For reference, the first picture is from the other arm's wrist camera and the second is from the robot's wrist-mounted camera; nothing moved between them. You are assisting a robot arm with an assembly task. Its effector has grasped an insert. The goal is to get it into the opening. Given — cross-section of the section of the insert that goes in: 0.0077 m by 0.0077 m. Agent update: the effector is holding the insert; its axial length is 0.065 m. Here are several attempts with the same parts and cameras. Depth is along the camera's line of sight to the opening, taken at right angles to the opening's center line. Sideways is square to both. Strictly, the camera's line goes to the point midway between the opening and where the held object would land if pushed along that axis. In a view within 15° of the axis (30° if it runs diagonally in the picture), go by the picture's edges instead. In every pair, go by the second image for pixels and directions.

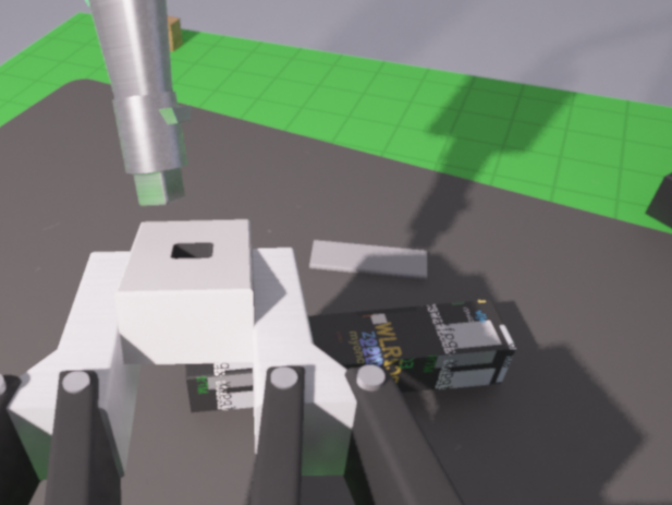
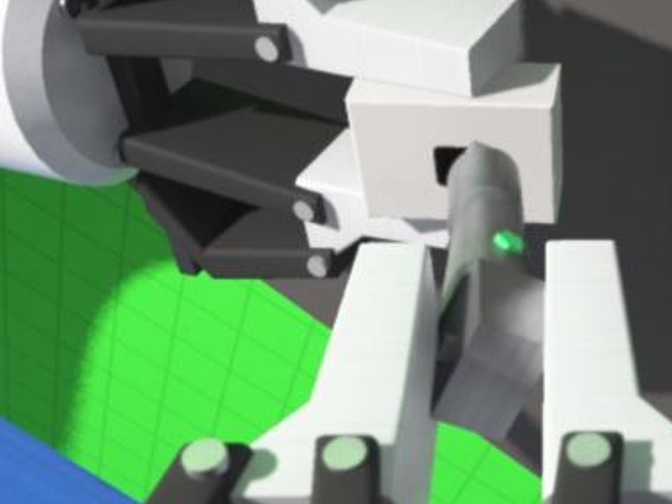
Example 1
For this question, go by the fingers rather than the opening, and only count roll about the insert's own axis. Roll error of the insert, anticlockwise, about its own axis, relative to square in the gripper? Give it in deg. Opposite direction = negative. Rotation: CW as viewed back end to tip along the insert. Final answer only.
-27
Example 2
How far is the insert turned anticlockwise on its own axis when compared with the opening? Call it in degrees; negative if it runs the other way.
-27
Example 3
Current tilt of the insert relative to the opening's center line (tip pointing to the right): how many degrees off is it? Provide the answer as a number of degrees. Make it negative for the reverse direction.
-7
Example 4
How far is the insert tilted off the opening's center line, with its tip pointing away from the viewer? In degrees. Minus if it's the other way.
9
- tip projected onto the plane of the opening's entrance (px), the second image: (489, 138)
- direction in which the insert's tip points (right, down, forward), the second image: [-0.09, -0.61, 0.79]

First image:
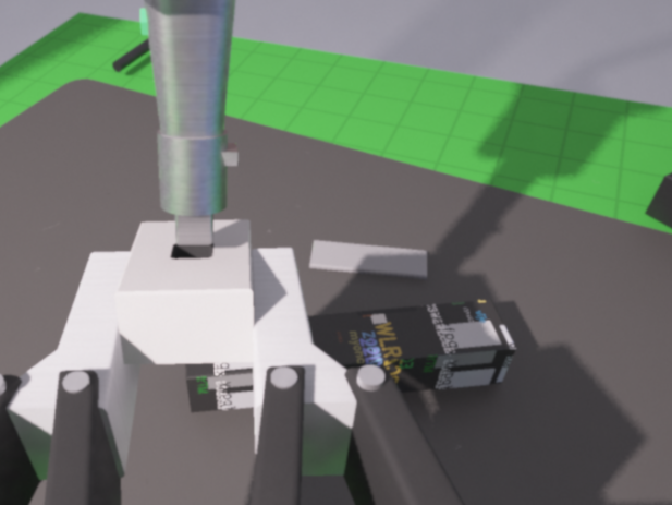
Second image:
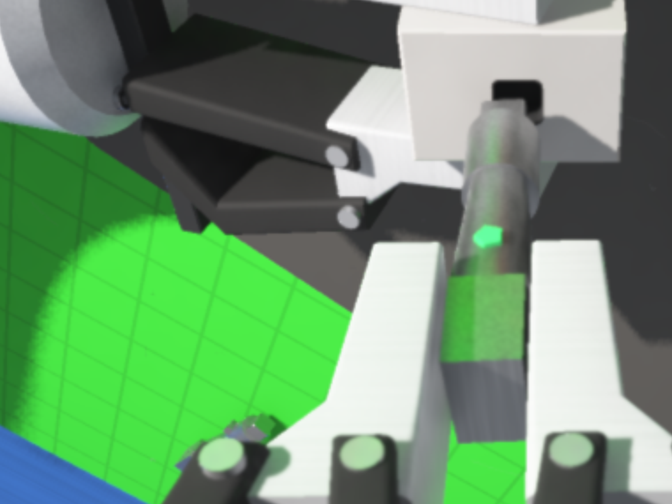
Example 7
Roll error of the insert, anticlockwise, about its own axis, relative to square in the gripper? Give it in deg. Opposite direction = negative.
2
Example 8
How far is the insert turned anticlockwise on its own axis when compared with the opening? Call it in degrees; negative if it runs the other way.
4
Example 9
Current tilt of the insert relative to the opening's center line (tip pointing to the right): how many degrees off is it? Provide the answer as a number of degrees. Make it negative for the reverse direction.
0
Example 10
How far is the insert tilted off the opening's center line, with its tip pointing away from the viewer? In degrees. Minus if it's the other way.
-2
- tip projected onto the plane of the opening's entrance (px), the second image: (505, 106)
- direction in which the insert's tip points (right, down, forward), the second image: [-0.01, -0.75, 0.66]

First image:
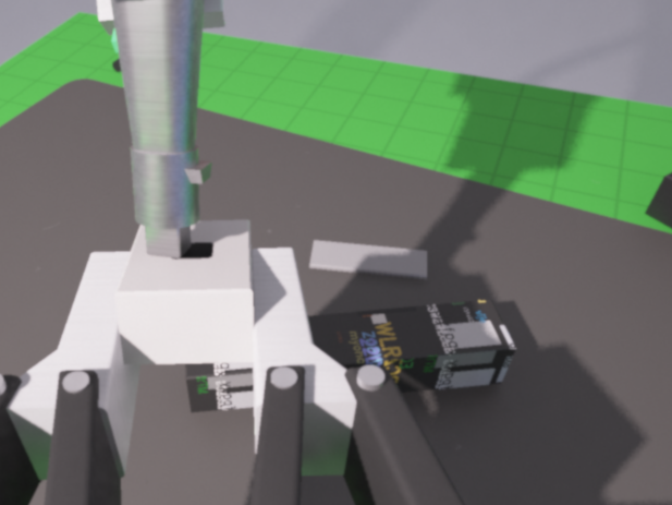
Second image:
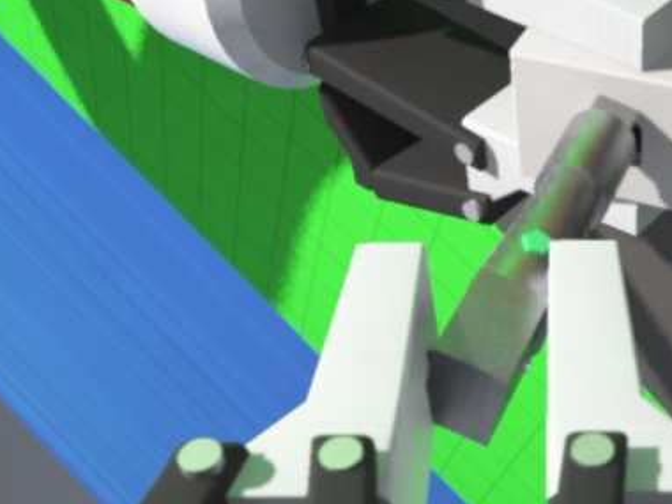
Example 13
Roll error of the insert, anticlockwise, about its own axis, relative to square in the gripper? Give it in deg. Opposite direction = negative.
-14
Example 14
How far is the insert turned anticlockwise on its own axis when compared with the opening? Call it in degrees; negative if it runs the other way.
-16
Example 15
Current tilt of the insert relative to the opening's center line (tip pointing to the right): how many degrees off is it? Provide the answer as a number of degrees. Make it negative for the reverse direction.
-2
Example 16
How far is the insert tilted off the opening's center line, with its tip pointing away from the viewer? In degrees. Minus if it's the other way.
-1
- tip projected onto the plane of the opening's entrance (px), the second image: (614, 117)
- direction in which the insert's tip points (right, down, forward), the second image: [0.33, -0.73, 0.60]

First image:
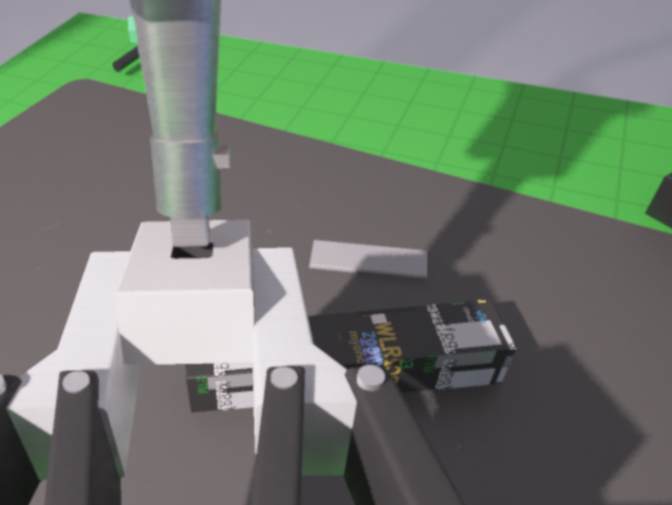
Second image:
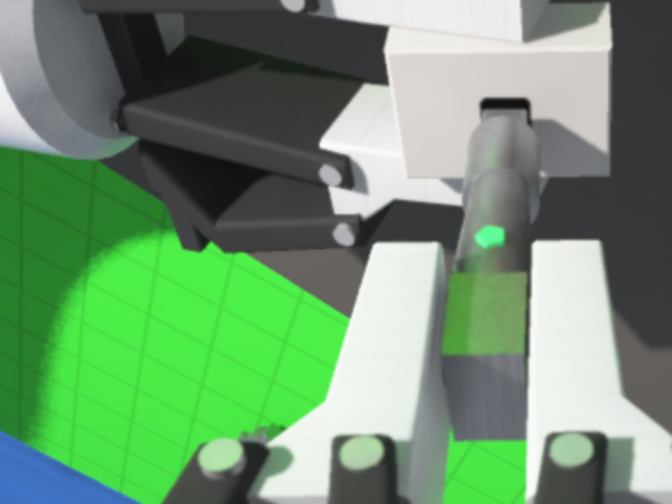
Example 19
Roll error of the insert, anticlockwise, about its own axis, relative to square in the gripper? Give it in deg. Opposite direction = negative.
0
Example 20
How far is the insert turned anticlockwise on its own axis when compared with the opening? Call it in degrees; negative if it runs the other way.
0
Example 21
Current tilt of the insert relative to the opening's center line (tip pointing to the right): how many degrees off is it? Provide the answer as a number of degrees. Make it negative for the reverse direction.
0
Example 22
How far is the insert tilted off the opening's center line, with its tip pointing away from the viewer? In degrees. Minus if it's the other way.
0
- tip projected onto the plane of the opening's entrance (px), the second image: (506, 119)
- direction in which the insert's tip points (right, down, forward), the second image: [-0.01, -0.72, 0.69]

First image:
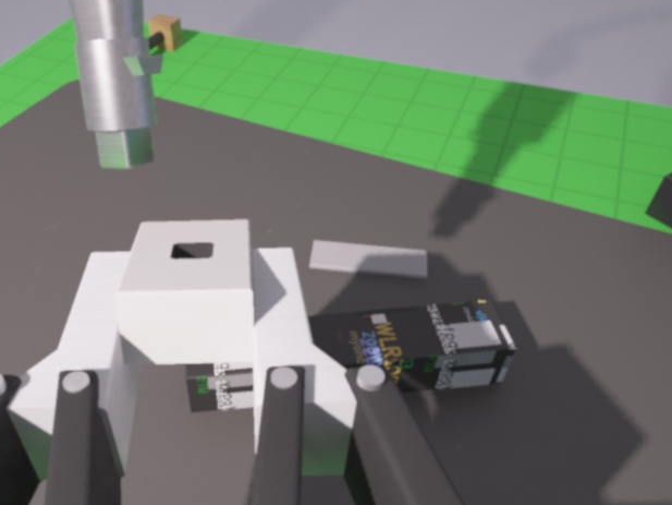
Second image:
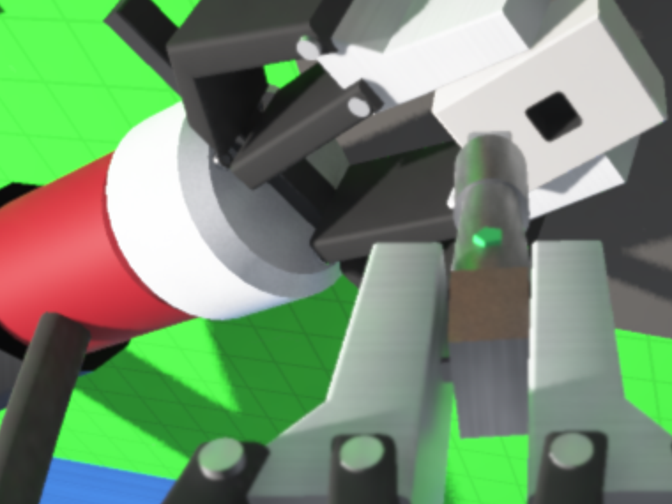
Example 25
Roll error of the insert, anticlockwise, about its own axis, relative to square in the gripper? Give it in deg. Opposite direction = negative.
0
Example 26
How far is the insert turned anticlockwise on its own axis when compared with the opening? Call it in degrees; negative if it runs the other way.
-32
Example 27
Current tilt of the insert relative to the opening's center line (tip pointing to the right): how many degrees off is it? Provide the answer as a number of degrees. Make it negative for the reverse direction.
-4
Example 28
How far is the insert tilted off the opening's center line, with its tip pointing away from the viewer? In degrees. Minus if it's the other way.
6
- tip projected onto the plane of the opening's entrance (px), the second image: (497, 89)
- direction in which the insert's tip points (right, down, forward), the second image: [-0.07, -0.65, 0.75]
